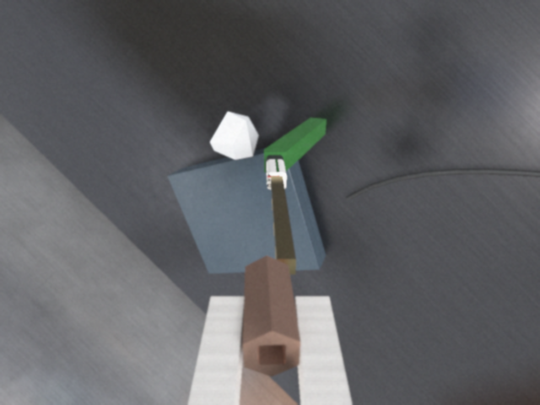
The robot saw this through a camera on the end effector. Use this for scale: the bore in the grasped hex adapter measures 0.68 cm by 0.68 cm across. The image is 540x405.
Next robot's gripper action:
Move the grasped hex adapter 6.5 mm to the right and 0.8 mm nearer to the camera. Then push it straight on.
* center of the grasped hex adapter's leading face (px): (266, 275)
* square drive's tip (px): (286, 266)
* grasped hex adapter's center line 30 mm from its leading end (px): (271, 354)
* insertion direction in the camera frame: [-0.02, -0.44, 0.90]
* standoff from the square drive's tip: 2.6 mm
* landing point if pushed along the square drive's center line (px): (266, 270)
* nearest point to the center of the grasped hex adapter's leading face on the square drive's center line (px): (286, 271)
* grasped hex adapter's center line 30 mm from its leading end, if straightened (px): (268, 355)
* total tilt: 2°
